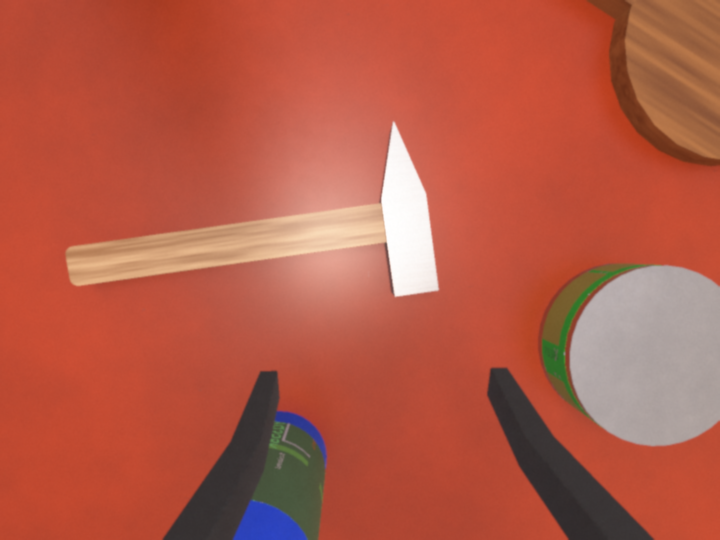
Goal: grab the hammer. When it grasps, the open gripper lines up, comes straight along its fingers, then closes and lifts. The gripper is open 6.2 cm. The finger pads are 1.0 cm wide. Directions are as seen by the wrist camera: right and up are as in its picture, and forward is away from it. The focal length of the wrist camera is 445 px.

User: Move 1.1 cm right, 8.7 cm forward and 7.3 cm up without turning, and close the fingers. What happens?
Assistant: It's held firmly, and lifts cleanly.

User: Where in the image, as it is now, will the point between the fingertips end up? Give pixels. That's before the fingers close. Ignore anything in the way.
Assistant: (397, 189)
